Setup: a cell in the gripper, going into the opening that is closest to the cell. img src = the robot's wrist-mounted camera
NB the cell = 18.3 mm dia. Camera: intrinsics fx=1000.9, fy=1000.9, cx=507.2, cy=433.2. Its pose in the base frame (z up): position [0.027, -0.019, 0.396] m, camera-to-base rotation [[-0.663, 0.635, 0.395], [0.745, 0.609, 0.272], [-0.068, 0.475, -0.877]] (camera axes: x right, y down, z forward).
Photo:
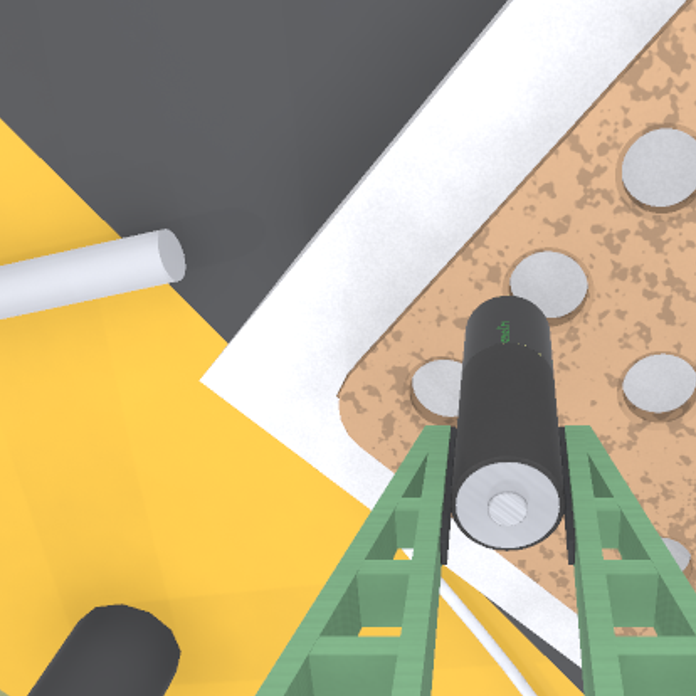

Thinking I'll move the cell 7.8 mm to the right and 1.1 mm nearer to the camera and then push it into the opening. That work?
Not yet. Swing the cell's tail end 4° to the left, pivoting on its tip. Then make that move, and slide it straight in.

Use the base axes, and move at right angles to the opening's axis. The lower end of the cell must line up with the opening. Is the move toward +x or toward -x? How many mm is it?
5.3 mm -x

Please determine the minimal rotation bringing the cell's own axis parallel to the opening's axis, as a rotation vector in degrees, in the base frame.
[4, 1, 0]

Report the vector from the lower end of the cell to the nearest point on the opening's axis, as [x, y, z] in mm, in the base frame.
[-5.3, 5.7, 0.0]

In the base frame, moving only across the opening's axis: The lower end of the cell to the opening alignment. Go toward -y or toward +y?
+y

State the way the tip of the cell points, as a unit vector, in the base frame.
[0.02, -0.07, -1.00]
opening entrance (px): (548, 292)
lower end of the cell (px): (507, 334)
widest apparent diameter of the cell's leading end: 85 px
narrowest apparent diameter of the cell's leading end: 77 px
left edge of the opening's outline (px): (508, 286)
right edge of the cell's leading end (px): (549, 338)
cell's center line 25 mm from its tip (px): (507, 388)
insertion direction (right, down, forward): [0.07, -0.47, 0.88]
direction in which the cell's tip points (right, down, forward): [0.00, -0.51, 0.86]
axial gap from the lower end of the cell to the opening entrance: 25.9 mm
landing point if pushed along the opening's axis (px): (515, 292)
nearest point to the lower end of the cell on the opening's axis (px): (544, 334)
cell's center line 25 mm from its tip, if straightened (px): (498, 384)
